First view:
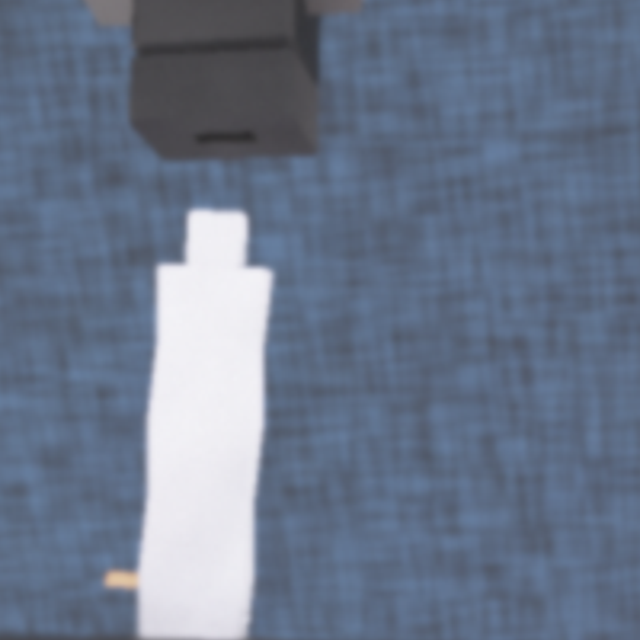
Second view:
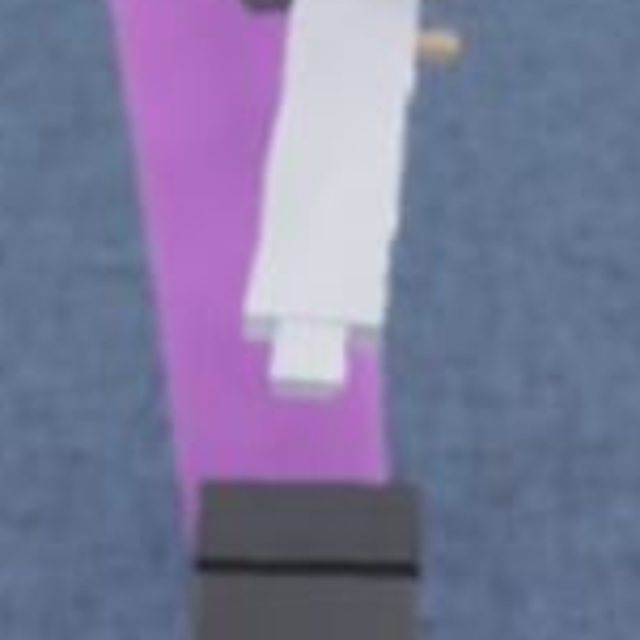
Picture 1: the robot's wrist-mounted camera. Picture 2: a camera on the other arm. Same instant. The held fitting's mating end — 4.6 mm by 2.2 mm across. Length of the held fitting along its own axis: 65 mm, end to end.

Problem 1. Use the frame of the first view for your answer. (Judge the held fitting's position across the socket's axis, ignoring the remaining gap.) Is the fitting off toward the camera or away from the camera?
toward the camera

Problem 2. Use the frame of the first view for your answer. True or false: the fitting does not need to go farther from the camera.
False

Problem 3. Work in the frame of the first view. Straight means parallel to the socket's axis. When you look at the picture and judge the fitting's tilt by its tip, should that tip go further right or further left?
The tip should go further left.

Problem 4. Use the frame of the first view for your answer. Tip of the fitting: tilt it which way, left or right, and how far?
2° to the left

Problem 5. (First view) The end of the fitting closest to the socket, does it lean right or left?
It leans right.

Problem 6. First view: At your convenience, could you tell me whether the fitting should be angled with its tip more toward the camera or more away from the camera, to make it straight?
Away

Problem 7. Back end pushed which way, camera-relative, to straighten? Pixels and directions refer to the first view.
Toward the camera.
